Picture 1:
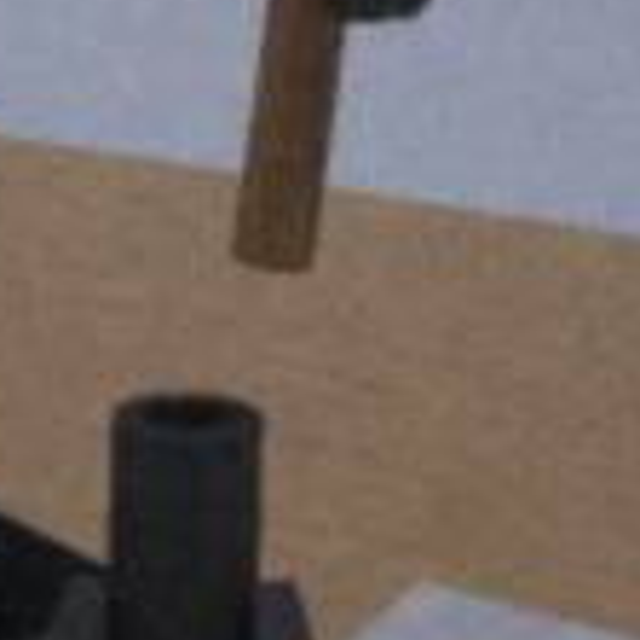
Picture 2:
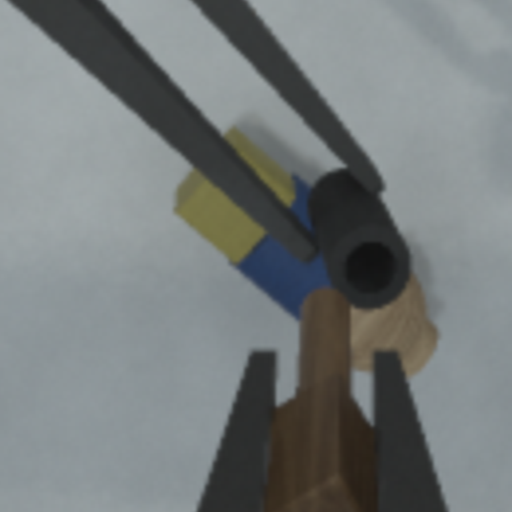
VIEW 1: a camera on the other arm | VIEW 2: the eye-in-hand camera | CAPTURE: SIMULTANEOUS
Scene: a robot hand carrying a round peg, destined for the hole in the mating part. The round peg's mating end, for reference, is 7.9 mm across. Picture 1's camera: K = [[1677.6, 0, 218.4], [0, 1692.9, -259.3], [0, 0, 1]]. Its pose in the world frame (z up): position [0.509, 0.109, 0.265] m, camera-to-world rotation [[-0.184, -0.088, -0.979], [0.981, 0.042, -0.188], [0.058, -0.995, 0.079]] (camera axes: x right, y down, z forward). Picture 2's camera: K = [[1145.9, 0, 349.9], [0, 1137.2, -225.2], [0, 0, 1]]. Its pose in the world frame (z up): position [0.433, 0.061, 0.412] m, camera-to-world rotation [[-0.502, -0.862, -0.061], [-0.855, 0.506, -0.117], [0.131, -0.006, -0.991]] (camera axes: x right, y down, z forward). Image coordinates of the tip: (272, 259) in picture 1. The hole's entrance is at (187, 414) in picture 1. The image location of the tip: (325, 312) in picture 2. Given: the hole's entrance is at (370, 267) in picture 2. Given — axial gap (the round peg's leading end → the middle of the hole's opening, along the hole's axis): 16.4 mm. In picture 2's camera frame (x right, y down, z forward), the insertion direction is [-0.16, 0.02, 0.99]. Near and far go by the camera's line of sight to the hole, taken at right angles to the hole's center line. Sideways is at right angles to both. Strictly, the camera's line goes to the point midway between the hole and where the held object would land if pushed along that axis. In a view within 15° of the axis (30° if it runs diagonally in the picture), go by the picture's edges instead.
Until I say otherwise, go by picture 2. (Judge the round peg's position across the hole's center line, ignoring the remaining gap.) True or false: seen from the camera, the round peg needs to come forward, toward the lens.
False
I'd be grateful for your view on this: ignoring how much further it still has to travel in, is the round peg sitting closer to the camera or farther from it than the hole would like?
closer
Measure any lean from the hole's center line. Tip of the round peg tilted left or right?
Right
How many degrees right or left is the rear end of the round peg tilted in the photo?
8° left.
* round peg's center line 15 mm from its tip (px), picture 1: (294, 100)
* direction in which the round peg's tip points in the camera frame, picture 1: [-0.14, 0.99, 0.00]
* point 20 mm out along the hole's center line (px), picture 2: (392, 318)
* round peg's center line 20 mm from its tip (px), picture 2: (324, 376)
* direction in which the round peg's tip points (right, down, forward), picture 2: [-0.02, 0.01, 1.00]
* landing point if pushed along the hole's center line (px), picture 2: (312, 270)
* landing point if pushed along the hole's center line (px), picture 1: (267, 439)
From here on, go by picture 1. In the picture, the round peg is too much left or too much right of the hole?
Too much right
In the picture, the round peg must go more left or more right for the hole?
More left
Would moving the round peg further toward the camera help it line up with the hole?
No
